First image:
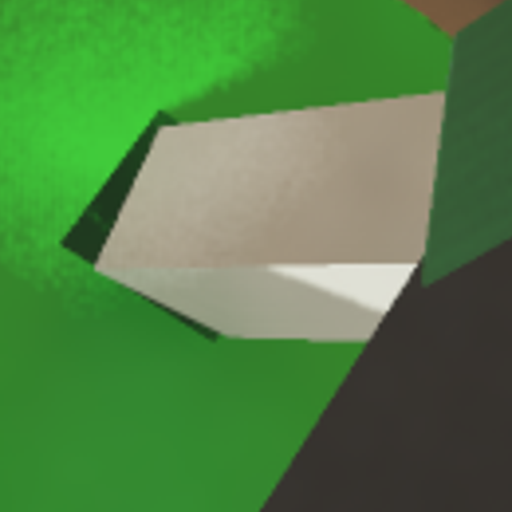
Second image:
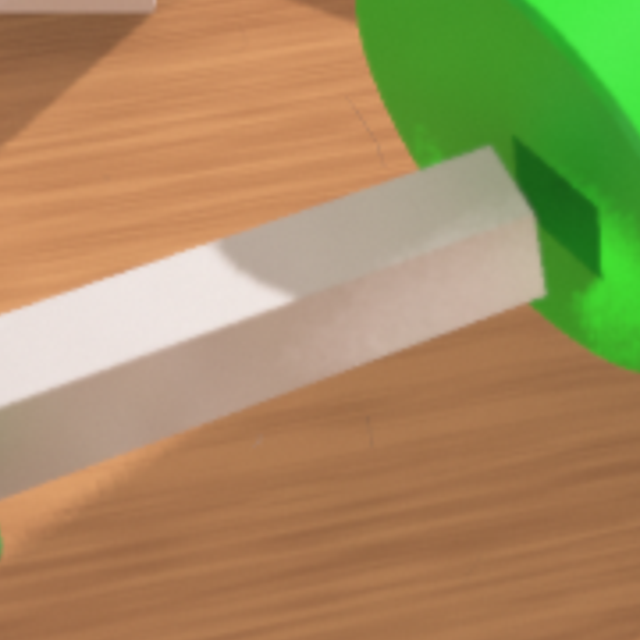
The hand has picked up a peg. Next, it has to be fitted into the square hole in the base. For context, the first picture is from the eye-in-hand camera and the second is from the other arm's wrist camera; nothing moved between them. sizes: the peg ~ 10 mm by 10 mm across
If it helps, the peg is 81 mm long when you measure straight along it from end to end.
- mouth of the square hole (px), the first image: (186, 224)
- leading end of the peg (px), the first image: (195, 233)
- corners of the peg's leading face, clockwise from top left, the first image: (160, 127), (290, 200), (229, 337), (93, 269)
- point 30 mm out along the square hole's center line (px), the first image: (309, 91)
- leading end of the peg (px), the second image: (518, 220)
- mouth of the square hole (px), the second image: (557, 208)
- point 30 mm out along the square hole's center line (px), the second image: (291, 410)
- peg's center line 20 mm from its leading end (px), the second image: (302, 298)
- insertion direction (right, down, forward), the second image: [0.71, -0.57, 0.41]
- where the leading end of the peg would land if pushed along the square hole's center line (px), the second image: (552, 194)
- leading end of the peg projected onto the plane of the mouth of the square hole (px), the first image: (181, 248)
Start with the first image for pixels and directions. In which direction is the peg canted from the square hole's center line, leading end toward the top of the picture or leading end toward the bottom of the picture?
up
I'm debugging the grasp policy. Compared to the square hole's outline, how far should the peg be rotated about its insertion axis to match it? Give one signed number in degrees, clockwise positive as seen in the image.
11°
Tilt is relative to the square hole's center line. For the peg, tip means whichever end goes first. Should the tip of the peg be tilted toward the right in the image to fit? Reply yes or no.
yes
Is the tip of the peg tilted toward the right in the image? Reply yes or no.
no
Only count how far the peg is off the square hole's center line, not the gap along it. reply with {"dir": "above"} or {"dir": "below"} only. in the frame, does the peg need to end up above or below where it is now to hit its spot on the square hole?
{"dir": "above"}
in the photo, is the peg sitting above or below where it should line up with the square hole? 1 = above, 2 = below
2
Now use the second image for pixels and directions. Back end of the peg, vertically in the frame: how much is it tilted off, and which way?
17°, up
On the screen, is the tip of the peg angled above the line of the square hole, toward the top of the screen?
No
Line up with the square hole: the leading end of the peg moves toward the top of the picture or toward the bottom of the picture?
down
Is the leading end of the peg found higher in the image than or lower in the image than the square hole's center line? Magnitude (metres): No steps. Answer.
higher, 0.0013 m
